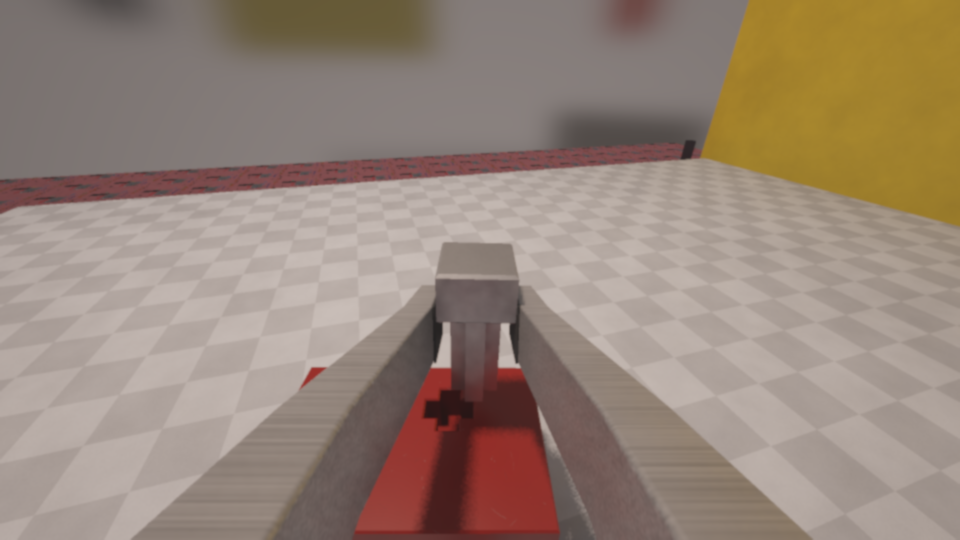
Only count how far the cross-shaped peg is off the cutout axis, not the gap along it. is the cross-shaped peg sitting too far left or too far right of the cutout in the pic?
too far right
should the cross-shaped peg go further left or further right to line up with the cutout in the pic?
further left
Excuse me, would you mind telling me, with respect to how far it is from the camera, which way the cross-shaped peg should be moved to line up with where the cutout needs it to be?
Nearer the camera
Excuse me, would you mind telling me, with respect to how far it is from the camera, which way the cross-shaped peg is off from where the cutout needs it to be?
Too far from the camera
